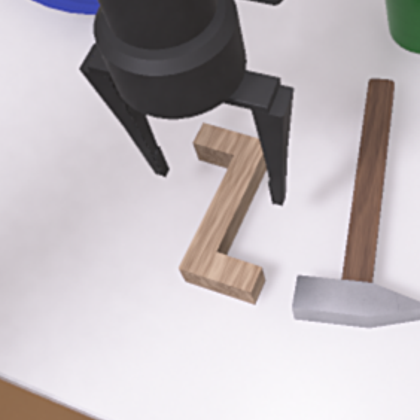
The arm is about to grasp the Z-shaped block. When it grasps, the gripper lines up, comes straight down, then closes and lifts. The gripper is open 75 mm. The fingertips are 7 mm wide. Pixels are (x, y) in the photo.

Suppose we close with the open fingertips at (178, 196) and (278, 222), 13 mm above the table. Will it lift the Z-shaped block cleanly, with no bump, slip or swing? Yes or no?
Yes
